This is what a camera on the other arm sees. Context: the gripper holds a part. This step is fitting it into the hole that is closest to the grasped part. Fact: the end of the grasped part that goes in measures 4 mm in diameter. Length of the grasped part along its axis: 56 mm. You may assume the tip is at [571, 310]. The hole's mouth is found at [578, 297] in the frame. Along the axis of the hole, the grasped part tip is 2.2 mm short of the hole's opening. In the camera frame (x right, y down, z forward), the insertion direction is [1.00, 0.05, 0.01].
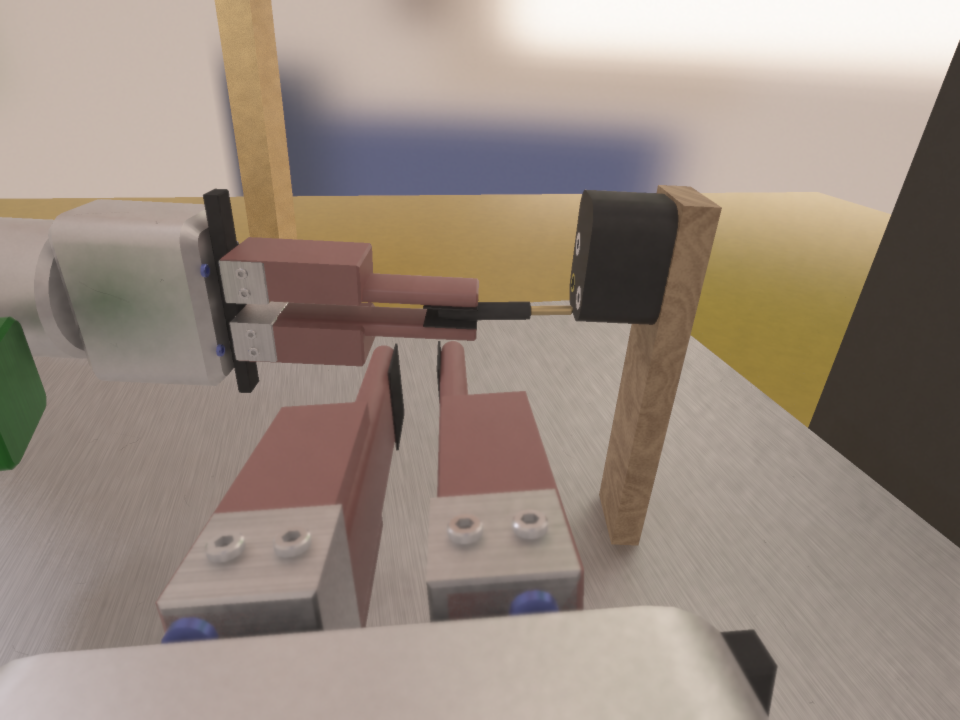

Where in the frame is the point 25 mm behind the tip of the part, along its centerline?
[512, 310]
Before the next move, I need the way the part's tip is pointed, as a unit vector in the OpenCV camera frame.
[1.00, -0.02, 0.09]
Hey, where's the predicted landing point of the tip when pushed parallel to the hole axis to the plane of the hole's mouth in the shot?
[577, 310]
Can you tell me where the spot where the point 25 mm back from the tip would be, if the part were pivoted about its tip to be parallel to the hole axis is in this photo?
[512, 307]
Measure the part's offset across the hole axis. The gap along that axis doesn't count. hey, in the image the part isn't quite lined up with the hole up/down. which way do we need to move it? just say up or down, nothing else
up
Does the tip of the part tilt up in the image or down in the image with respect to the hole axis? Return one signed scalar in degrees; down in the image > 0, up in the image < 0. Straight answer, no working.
-3
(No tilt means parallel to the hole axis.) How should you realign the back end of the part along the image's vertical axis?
Tilt it up
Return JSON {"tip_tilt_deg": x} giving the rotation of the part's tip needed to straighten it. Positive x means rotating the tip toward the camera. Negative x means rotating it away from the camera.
{"tip_tilt_deg": 5}
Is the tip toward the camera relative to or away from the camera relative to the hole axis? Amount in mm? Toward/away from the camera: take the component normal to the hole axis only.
Unclear from this view: somewhere between 6 mm toward and 4 mm away. I'd look again from closer, or from another side.
